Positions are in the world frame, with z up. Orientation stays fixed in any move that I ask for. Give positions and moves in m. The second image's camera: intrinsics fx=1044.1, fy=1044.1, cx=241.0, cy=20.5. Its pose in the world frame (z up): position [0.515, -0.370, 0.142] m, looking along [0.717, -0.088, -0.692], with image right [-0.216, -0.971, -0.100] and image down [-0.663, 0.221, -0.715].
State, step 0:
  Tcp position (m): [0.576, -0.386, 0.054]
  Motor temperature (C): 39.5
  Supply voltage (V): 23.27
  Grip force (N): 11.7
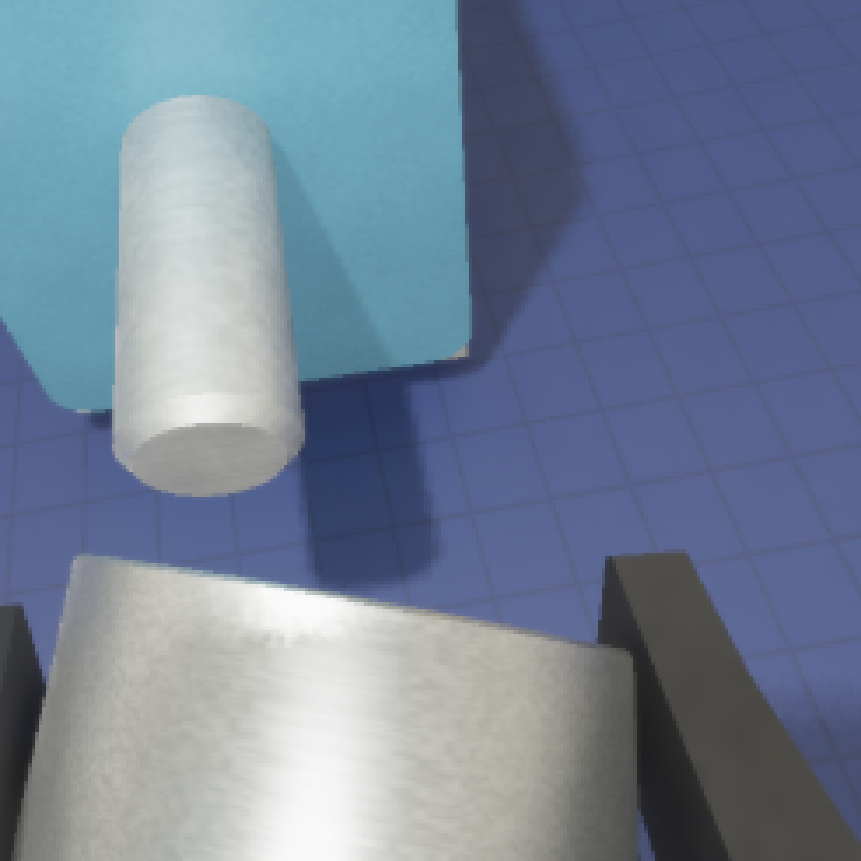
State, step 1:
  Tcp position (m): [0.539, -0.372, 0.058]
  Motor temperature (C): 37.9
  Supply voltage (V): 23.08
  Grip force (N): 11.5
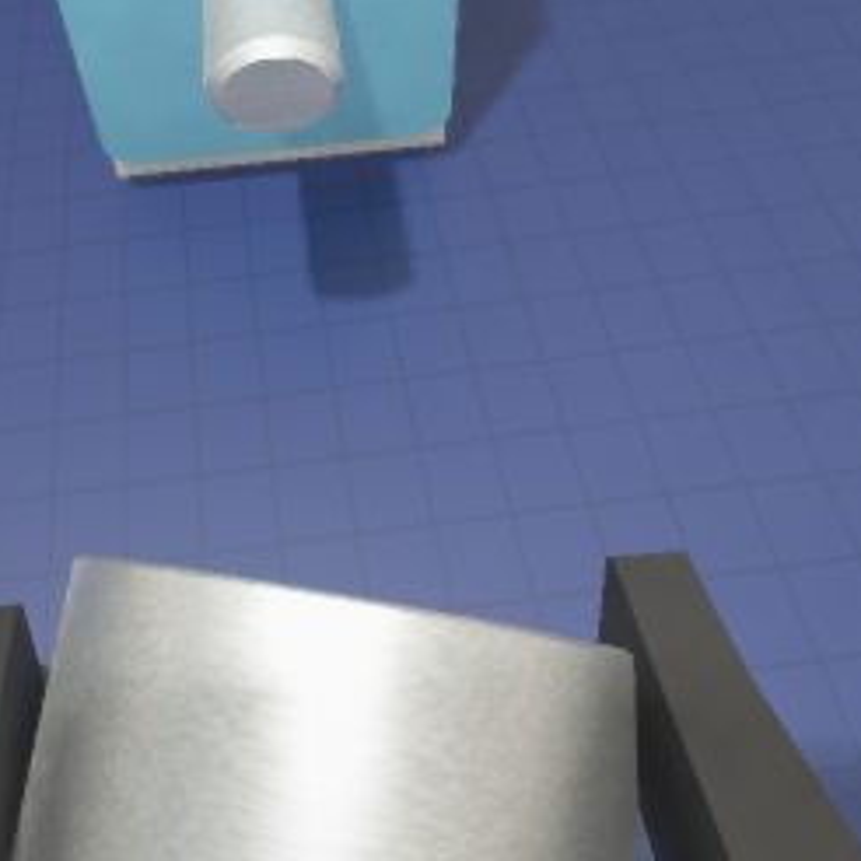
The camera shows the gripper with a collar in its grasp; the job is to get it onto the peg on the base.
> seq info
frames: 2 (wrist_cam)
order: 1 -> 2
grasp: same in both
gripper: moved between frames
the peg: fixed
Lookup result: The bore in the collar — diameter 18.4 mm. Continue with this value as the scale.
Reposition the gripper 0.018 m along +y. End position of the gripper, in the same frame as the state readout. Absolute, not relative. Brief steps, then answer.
Now at [0.539, -0.372, 0.058]
Move by [0.000, 0.018, 0.000]
x: 0.539 + 0.000 = 0.539
y: -0.372 + 0.018 = -0.354
z: 0.058 + 0.000 = 0.058
So: [0.539, -0.354, 0.058]
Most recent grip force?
11.5 N
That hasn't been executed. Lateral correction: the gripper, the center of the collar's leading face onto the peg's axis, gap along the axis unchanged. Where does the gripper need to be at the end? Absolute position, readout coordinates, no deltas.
[0.539, -0.371, 0.058]
